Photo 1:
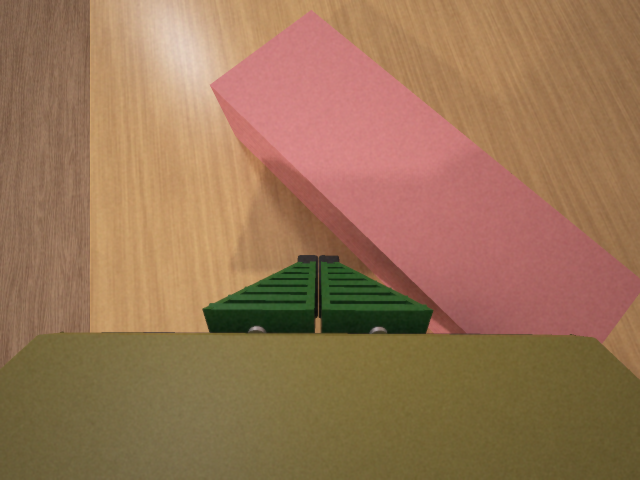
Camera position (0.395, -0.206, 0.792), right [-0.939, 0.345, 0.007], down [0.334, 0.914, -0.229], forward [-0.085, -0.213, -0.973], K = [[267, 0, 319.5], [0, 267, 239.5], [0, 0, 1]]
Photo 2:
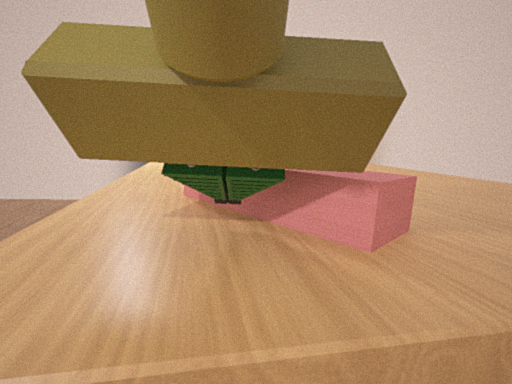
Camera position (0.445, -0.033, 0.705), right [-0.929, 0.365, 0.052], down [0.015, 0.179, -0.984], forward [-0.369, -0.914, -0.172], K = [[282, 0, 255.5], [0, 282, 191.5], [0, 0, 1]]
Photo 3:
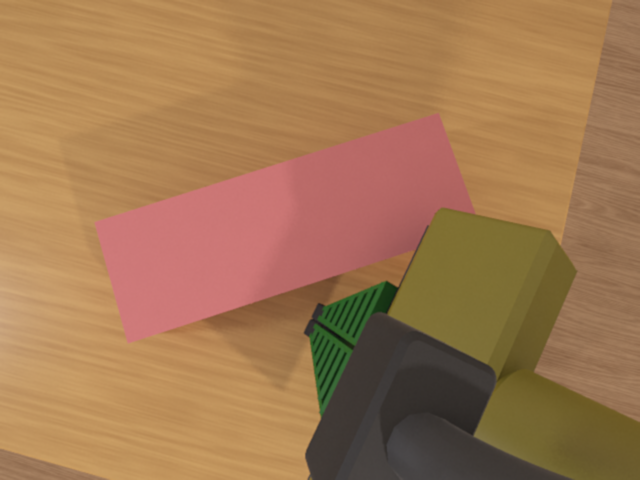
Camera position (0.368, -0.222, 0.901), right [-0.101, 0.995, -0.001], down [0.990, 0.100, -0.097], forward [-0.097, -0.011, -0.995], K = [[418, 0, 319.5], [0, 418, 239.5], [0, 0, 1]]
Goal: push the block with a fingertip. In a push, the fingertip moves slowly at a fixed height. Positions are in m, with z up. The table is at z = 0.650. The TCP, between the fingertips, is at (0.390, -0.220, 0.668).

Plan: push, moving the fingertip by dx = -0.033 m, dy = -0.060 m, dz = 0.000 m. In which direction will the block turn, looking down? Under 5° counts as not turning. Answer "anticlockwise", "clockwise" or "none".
clockwise

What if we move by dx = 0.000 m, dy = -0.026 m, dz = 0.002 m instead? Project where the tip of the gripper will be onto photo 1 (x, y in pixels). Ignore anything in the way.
(299, 217)

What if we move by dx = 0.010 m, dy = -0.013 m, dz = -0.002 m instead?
(289, 251)

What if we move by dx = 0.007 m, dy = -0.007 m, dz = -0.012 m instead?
(301, 262)

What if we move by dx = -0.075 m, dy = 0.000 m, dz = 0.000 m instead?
(463, 216)

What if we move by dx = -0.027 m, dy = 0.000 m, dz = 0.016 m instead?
(379, 241)
